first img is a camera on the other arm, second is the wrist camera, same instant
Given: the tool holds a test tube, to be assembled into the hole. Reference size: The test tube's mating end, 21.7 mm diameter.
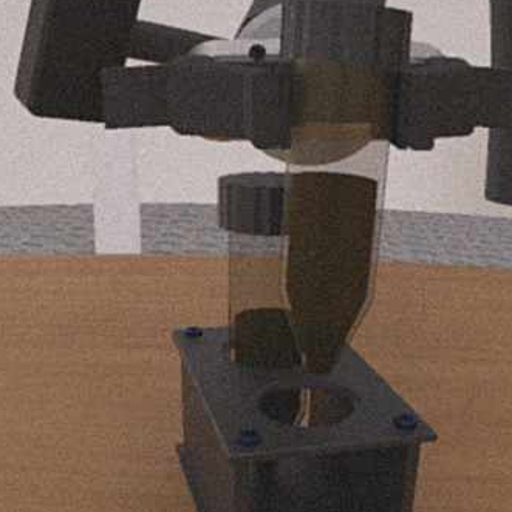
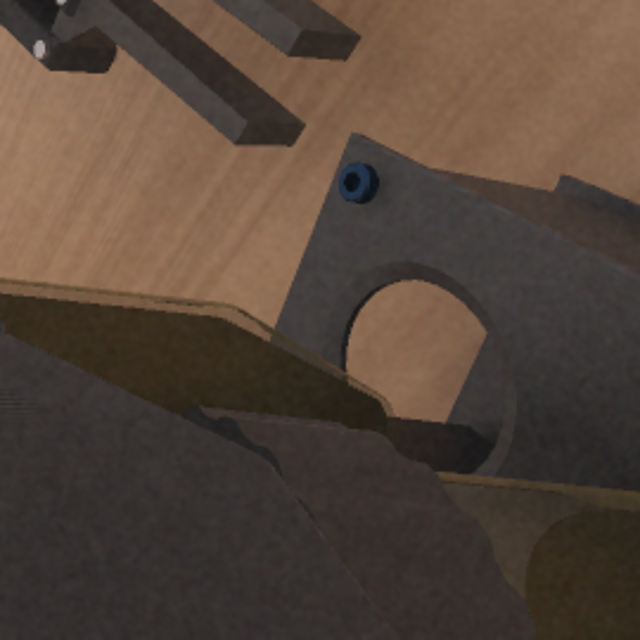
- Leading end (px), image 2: (377, 417)
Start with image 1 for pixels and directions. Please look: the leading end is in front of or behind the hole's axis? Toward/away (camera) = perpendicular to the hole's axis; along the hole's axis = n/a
Behind
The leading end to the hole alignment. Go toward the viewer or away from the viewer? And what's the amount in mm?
4.3 mm toward
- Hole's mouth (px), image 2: (406, 375)
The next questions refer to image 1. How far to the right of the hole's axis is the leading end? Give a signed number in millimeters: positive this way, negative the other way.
2.6
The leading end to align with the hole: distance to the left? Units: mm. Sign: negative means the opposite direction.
2.6
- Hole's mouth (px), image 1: (306, 401)
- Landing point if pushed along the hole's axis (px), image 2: (414, 421)
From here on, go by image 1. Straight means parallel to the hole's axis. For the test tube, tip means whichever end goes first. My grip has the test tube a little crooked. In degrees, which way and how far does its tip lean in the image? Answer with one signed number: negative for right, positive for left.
3°
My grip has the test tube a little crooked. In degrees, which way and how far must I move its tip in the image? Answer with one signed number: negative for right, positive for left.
-3°
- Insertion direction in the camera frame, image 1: [0.00, 0.89, 0.46]
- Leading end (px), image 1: (318, 374)
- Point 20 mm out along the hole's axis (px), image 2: (259, 356)
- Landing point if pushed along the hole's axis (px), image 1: (317, 394)
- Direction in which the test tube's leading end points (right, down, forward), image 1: [-0.04, 0.88, 0.47]
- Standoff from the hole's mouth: 5.1 mm
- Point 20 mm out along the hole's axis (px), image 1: (309, 319)
